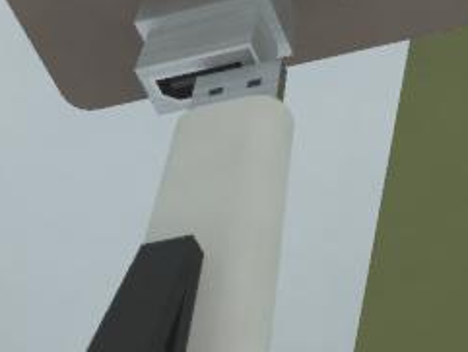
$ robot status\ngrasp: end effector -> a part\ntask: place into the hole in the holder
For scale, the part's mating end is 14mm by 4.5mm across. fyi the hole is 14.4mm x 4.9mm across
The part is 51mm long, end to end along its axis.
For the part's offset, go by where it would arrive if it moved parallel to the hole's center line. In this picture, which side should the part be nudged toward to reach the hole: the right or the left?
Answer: It should be nudged toward the left.

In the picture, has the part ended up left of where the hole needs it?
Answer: No

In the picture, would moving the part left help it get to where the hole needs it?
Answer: Yes

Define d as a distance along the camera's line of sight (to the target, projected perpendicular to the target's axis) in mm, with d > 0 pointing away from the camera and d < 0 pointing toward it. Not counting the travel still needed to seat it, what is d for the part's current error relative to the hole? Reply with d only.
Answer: -3.7

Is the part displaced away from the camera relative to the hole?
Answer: No
